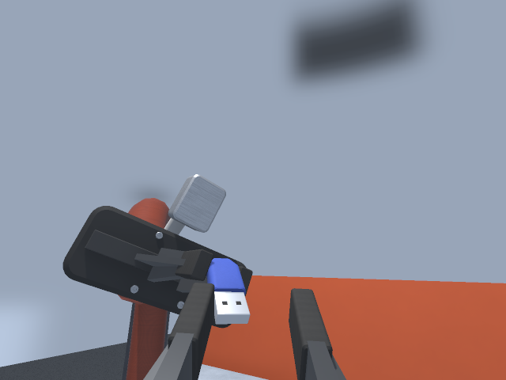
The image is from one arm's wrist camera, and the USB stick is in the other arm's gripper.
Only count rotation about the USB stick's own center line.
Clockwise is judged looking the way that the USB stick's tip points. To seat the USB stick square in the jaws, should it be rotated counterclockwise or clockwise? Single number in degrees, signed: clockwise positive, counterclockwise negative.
-21
